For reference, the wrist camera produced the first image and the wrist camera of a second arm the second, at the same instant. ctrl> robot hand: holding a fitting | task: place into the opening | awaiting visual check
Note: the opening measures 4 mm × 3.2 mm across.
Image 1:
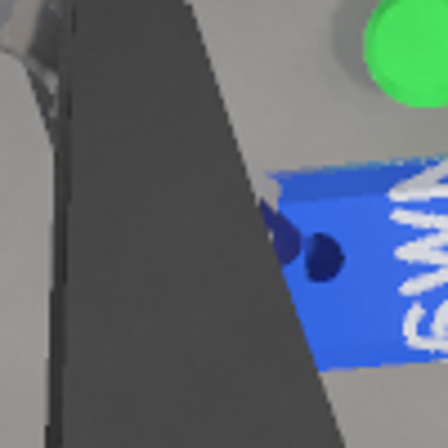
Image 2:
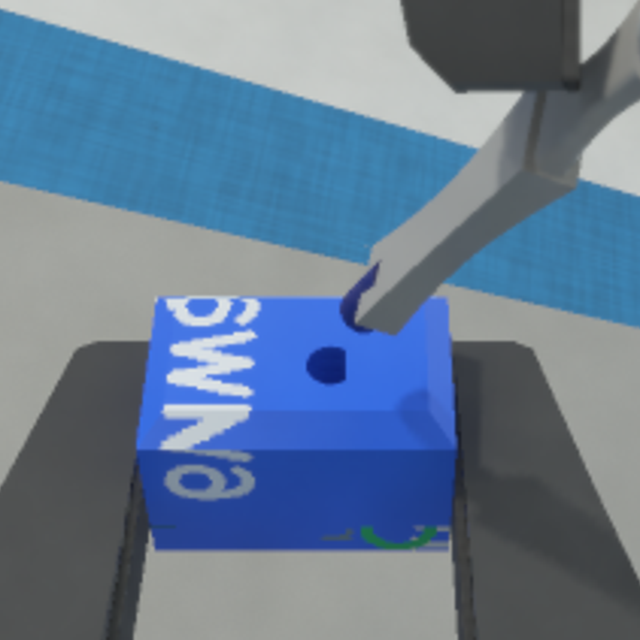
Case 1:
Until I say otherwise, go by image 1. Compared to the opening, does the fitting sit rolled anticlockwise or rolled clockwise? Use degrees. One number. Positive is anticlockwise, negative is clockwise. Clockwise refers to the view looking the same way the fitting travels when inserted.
-9.3
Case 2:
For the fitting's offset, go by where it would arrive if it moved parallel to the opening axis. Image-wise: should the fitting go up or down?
Down
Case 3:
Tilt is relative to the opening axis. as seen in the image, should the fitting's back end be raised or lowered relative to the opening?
it should be lowered.
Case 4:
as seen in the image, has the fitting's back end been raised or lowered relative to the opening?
it's been raised.
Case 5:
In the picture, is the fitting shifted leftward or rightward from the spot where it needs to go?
It's shifted leftward.
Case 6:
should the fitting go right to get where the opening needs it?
yes
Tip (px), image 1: [282, 245]
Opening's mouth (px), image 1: [319, 258]
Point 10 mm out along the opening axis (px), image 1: [317, 267]
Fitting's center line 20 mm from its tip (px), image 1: [179, 156]
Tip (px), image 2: [362, 311]
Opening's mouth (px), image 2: [330, 365]
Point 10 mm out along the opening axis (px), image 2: [328, 282]
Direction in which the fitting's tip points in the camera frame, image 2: [-0.29, 0.33, 0.90]
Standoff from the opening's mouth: 0.0088 m
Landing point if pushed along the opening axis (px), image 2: [361, 383]
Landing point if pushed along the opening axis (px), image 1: [286, 237]
